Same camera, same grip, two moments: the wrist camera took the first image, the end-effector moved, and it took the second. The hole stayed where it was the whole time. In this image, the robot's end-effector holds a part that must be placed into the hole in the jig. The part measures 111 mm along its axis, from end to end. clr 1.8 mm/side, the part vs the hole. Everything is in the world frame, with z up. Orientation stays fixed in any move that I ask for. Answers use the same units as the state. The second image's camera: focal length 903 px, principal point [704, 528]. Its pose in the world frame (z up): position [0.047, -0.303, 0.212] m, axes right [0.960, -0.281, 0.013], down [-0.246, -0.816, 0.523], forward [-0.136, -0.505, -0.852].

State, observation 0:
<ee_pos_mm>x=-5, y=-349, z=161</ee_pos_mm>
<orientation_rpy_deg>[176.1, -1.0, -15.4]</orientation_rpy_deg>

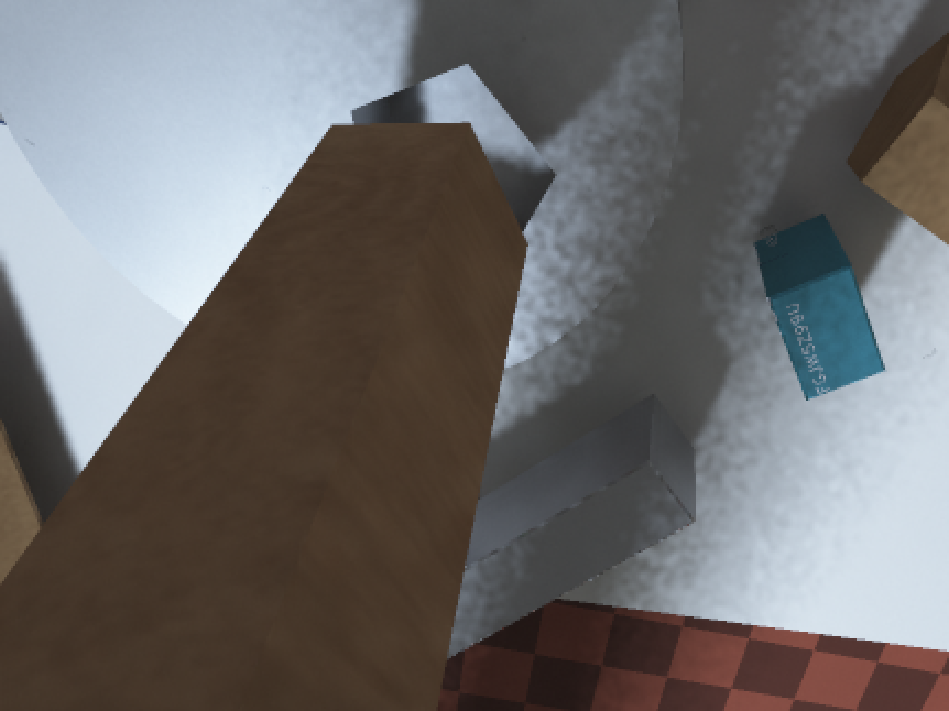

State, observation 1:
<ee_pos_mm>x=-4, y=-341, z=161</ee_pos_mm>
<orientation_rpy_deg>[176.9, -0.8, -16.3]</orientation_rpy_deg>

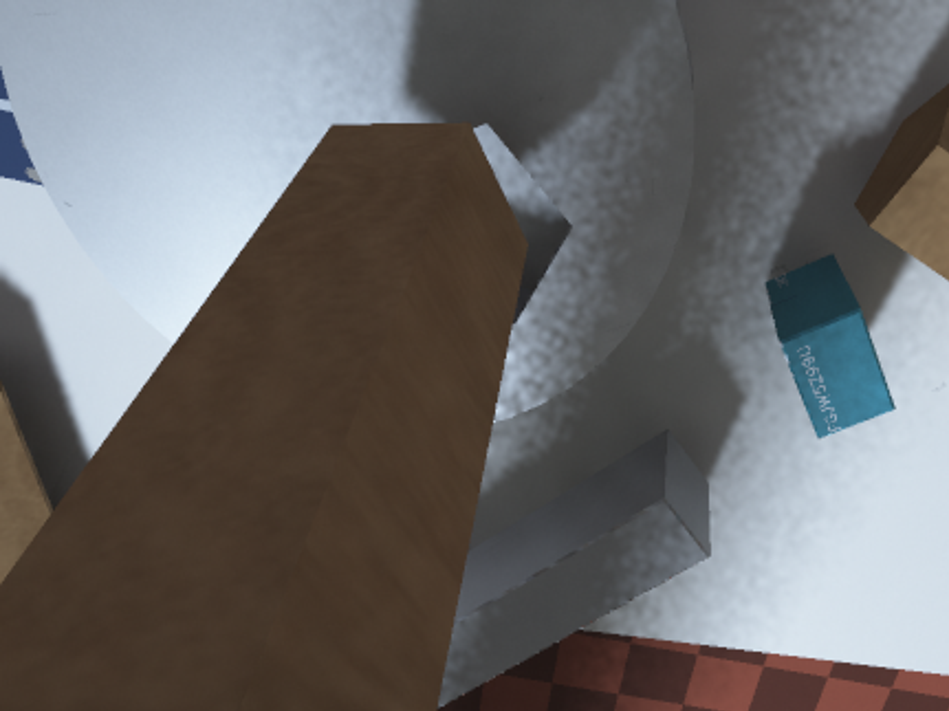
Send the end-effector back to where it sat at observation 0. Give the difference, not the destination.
x=-1, y=-8, z=0
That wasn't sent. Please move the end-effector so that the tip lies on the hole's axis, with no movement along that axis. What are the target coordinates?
x=-5, y=-350, z=161
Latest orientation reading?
[176.9, -0.8, -16.3]
